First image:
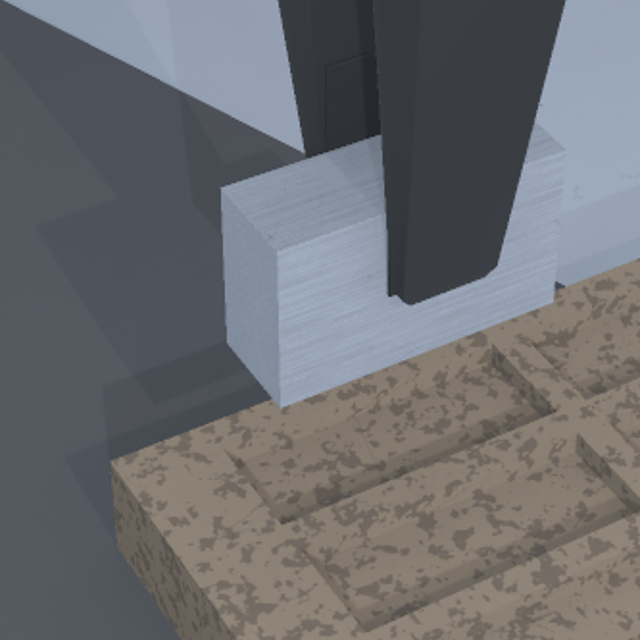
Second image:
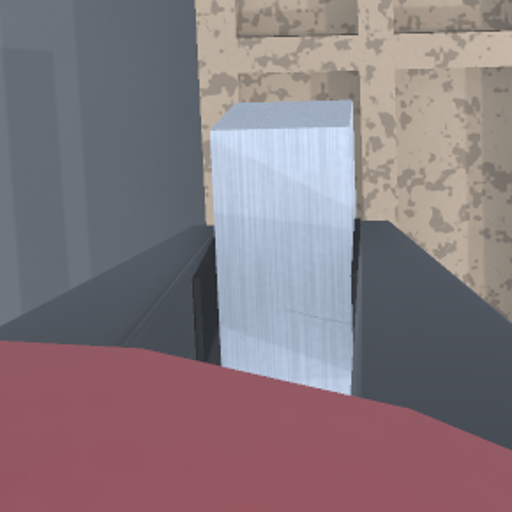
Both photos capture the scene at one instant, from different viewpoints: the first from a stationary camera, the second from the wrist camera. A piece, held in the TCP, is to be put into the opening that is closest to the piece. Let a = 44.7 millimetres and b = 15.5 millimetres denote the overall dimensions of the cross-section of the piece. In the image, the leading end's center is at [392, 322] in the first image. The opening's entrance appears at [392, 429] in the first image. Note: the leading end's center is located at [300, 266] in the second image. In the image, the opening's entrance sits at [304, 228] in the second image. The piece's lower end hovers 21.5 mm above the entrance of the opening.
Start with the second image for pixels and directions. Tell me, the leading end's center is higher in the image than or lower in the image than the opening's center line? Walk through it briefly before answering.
Leading end at [300, 266], opening at [304, 228]
Gap along the axis ≈ 21.5 mm
Pushed straight in, it lands at [307, 233]
Its miss has a component of 4.8 px down in the image
Scale that way ≈ 6.48 px/mm
Offset = 4.8 / 6.48 = 0.7 mm
Answer: lower
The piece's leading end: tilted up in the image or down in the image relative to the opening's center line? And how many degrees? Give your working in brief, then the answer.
Leading end at [300, 266]
20 mm back along its center line: [290, 306]
If it were straight, that would be at [290, 305]
The difference has a component of 0.5 px down in the image
At about 8.12 px/mm, that's 0.5 / 8.12 = 0.1 mm
Its tail end leans asin(0.1 / 20) = 0° that way
Answer: 0°
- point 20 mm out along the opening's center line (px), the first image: [395, 327]
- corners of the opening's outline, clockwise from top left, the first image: [222, 448], [492, 343], [557, 411], [281, 525]
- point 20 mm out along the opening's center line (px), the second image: [296, 258]
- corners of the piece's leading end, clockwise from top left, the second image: [235, 102], [352, 99], [362, 422], [249, 426]
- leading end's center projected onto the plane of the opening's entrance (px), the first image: [389, 433]
